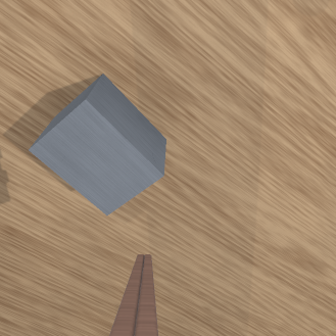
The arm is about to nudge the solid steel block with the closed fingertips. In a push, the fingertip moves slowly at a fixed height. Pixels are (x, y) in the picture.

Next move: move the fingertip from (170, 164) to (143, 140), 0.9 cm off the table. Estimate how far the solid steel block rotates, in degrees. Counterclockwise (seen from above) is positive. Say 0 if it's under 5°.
14
